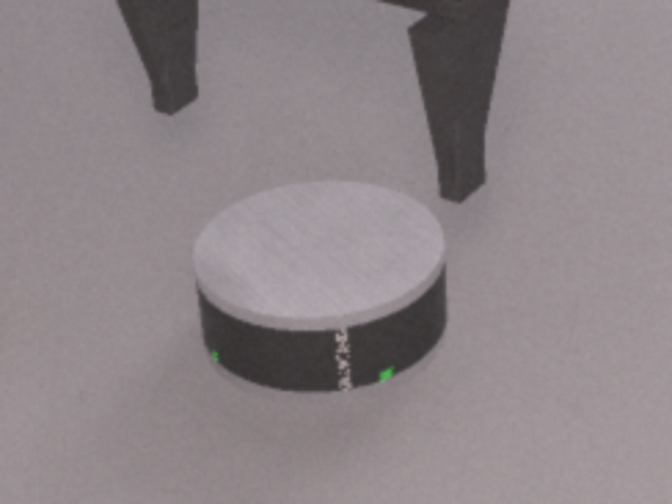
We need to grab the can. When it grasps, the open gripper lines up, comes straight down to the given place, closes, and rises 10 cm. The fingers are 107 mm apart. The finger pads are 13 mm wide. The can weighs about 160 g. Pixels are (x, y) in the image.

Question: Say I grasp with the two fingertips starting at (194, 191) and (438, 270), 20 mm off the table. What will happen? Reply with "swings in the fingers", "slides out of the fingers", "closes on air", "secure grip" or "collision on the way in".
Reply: collision on the way in
